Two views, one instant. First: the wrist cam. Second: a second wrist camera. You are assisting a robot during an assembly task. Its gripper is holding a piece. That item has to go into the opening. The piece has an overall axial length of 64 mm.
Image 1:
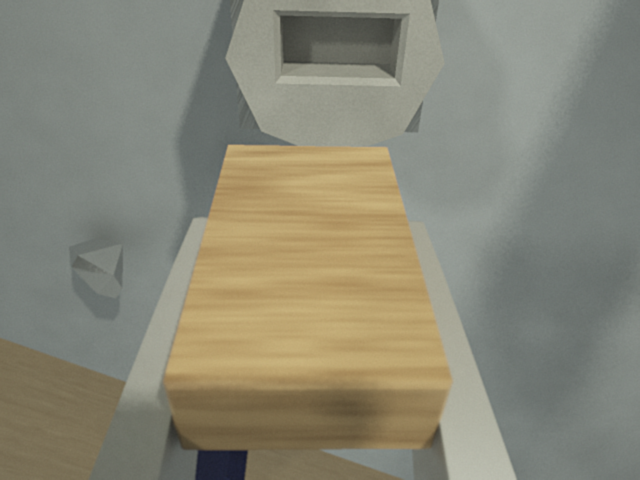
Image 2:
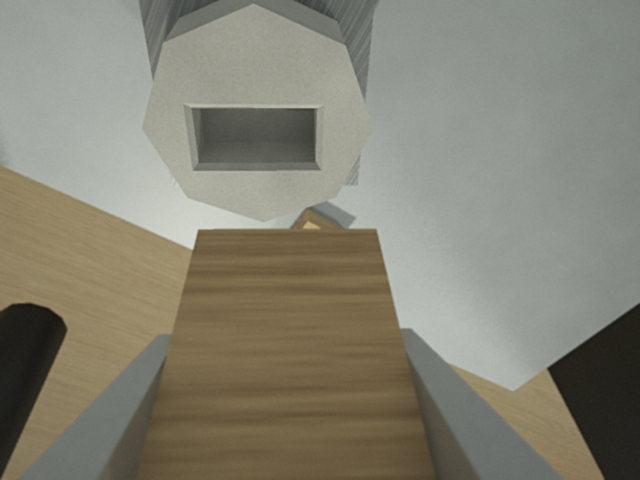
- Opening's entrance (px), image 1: (339, 49)
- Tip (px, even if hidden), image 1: (307, 174)
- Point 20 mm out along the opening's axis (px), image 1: (342, 69)
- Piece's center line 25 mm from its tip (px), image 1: (308, 239)
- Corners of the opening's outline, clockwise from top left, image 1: (279, 16), (402, 20), (395, 80), (280, 77)
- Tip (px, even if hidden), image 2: (288, 255)
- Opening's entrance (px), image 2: (256, 138)
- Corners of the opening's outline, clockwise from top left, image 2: (190, 109), (317, 110), (315, 165), (197, 165)
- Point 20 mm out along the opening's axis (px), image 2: (253, 169)
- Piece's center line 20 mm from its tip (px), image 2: (288, 328)
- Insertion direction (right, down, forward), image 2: [-0.06, -0.61, 0.79]
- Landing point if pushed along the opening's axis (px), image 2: (286, 116)
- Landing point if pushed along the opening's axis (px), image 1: (310, 72)
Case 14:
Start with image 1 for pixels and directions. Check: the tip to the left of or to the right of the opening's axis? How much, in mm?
10.5 mm left
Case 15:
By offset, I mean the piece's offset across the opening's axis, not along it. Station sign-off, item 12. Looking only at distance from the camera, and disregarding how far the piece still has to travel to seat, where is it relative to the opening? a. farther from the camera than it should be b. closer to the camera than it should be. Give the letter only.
a
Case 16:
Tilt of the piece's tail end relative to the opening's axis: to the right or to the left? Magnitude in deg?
0.7° right
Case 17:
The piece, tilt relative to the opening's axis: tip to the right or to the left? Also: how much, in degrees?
0.7° left
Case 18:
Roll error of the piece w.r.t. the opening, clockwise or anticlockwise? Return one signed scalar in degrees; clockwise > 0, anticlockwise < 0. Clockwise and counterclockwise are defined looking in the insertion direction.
0.0
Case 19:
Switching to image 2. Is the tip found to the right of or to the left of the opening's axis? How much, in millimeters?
9.4 mm right
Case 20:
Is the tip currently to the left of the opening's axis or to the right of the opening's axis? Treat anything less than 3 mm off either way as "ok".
Right
